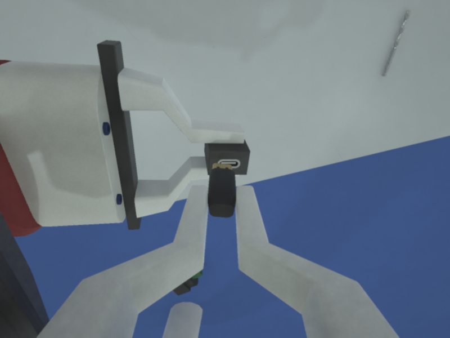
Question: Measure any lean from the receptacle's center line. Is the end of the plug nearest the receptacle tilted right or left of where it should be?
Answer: right
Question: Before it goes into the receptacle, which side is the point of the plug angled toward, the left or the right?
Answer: It's angled toward the right.
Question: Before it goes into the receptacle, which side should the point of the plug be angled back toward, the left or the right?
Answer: It should be angled back toward the left.
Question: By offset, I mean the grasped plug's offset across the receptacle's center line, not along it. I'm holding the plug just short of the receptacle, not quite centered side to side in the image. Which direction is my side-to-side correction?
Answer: Rightward.
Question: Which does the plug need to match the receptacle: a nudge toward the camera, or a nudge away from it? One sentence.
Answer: It needs a nudge away from the camera.
